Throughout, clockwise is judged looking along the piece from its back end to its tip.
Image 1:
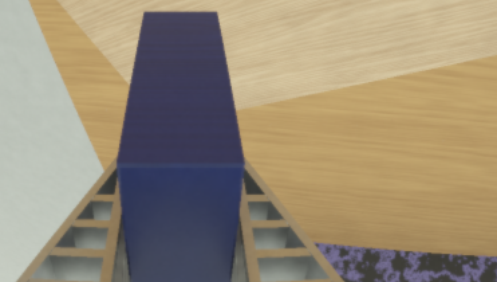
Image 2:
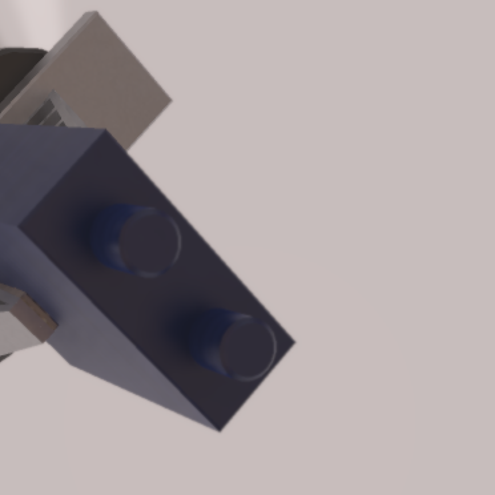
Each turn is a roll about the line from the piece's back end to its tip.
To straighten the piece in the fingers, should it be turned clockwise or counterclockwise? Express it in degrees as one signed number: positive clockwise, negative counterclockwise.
0.0

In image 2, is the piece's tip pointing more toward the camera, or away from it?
Toward
